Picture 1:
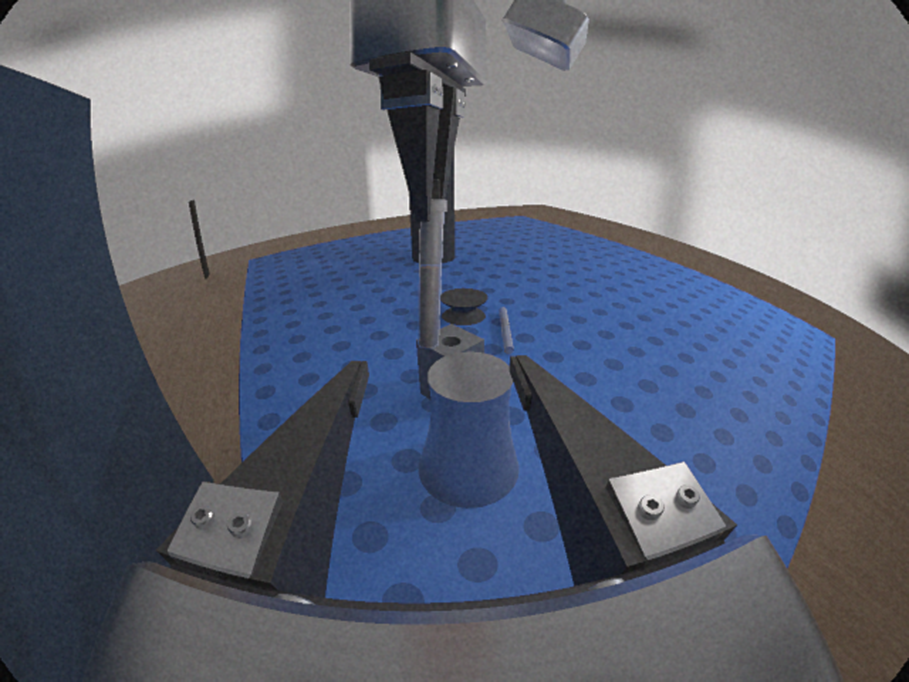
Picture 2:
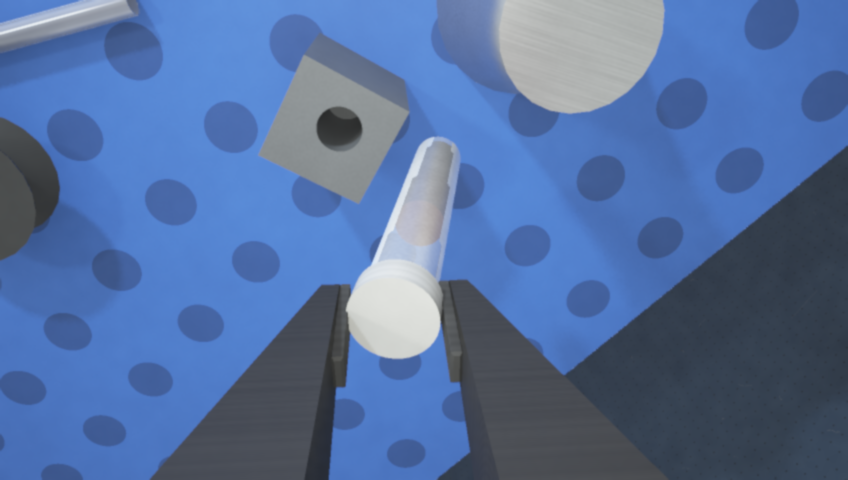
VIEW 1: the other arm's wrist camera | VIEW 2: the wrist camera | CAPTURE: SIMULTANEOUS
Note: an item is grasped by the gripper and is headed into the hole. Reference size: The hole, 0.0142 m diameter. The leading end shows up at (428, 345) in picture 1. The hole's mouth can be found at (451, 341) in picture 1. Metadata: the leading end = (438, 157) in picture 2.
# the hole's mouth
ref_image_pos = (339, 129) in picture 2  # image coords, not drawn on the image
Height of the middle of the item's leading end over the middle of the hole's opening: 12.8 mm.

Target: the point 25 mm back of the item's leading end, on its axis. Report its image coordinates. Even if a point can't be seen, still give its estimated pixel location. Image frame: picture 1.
(429, 306)
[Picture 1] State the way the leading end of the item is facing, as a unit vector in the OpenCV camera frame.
[-0.05, 0.93, 0.36]
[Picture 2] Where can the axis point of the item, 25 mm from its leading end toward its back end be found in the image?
(430, 187)
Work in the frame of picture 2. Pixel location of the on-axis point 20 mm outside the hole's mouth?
(334, 149)
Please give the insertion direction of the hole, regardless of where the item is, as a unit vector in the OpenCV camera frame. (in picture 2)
[-0.06, -0.46, 0.89]
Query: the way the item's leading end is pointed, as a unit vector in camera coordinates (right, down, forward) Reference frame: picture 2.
[0.11, -0.44, 0.89]
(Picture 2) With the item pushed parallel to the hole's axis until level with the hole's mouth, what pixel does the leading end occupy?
(435, 144)
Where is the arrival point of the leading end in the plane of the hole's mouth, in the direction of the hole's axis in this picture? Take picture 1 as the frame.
(429, 362)
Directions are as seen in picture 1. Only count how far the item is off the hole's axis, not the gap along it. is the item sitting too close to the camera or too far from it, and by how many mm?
too close to the camera, 26.0 mm
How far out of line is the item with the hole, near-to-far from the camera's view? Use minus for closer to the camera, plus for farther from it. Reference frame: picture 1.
-26.0 mm
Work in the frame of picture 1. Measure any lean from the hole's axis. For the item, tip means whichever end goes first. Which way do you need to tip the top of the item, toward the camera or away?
toward
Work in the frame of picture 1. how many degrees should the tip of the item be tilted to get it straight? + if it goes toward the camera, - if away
-9°
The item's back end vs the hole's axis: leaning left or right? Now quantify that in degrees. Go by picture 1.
4° right
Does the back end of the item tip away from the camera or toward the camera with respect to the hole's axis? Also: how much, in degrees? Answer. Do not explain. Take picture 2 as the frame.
1° toward
